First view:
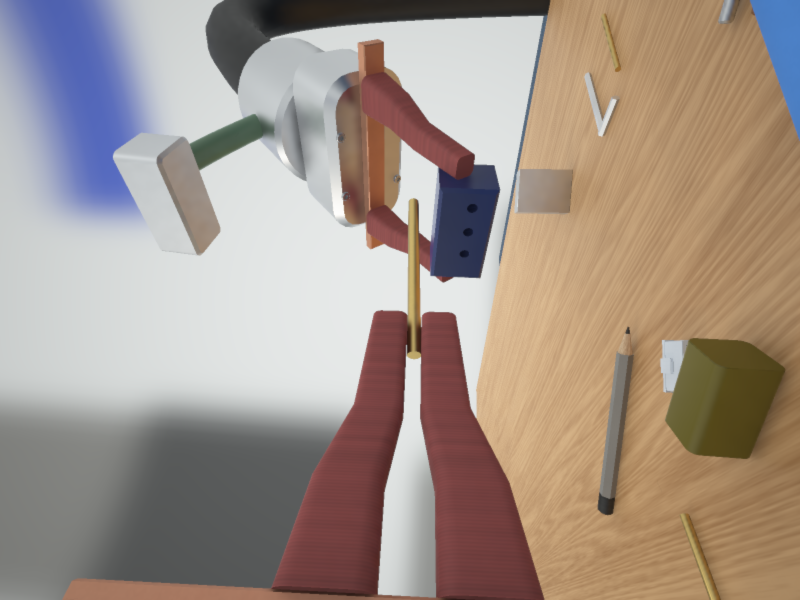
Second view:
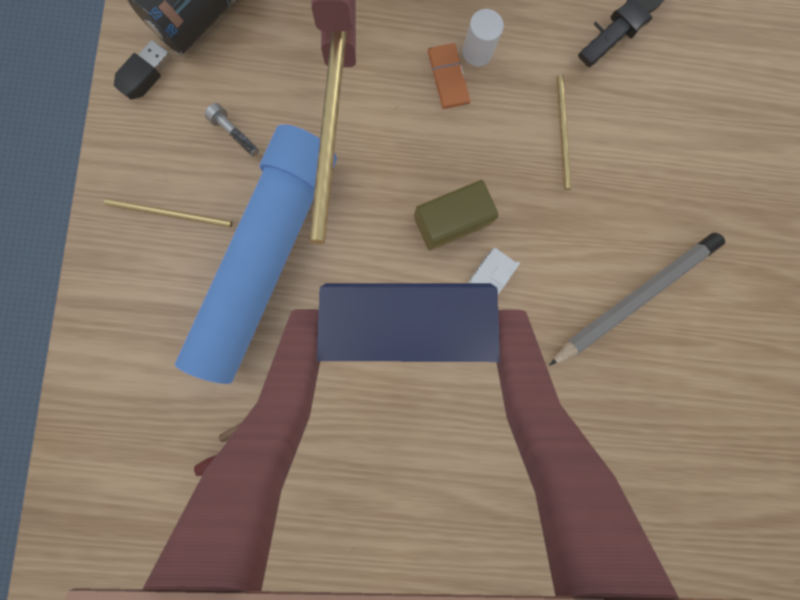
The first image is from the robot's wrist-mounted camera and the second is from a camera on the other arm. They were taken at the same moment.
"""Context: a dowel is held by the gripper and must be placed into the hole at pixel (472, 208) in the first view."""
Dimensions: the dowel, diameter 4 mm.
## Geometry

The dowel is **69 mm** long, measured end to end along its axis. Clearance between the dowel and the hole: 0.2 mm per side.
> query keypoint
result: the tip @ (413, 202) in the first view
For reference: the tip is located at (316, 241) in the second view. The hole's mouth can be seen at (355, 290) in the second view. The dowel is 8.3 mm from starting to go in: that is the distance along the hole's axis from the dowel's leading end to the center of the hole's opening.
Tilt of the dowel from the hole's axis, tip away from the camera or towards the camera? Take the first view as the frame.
Towards
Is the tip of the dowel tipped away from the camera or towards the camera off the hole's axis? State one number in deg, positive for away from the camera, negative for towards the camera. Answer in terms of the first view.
-4
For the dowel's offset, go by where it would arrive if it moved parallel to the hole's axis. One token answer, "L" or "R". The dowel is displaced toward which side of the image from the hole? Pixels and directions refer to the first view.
L
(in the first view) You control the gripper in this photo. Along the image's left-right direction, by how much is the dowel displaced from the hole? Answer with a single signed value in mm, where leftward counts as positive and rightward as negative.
+23.1 mm
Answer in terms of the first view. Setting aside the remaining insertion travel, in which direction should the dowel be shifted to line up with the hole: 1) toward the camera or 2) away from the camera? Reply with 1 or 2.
2
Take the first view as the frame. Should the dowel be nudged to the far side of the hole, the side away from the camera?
Yes
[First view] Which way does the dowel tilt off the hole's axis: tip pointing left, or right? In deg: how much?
1° left
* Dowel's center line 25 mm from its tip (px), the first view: (413, 246)
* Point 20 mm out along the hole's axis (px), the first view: (476, 238)
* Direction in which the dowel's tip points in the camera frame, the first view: [0.02, -0.76, 0.65]
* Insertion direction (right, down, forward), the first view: [0.04, -0.72, 0.69]
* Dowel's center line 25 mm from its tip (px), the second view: (326, 150)
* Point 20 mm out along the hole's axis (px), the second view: (357, 227)
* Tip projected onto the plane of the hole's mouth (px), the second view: (315, 274)
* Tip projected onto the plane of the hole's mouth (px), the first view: (413, 190)
